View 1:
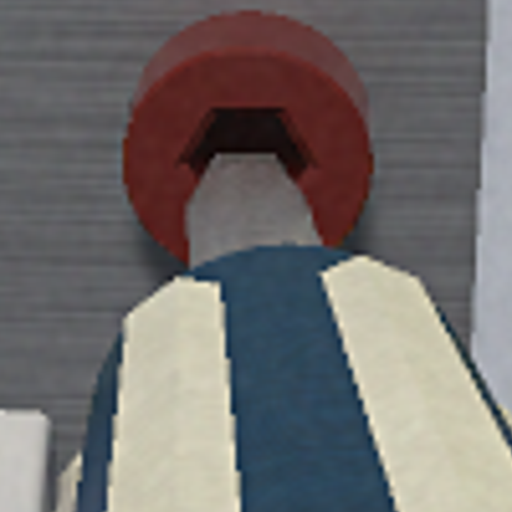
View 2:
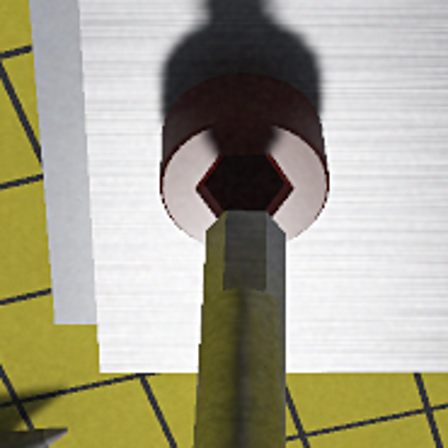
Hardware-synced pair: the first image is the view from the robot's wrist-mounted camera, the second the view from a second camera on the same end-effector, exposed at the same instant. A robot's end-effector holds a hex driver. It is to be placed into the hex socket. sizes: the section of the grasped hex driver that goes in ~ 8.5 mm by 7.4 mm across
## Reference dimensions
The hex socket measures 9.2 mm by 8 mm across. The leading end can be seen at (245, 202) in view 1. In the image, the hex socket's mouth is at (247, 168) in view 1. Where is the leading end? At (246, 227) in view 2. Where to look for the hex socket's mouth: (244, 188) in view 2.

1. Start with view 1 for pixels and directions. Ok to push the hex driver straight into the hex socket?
No. Swing the hex driver's back end 2° left and 14° away from the camera, pivoting on its leading end. Then slide it straight in.

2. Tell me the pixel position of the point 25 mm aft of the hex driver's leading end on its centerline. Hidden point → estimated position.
(255, 257)

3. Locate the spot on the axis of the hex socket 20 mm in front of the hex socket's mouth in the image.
(238, 272)

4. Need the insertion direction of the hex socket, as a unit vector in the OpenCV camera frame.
[0.01, -0.45, 0.89]

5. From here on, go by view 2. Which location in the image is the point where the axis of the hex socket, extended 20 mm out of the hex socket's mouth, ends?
(251, 322)

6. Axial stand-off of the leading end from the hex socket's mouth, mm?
7 mm

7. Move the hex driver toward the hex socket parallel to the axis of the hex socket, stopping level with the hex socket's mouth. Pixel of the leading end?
(244, 187)

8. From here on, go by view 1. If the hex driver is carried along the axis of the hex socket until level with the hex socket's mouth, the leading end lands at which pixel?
(248, 169)

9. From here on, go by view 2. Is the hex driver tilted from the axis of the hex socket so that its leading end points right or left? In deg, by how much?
4° right

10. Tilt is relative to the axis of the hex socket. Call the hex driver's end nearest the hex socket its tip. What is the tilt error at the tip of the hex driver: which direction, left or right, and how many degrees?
Right, 4°
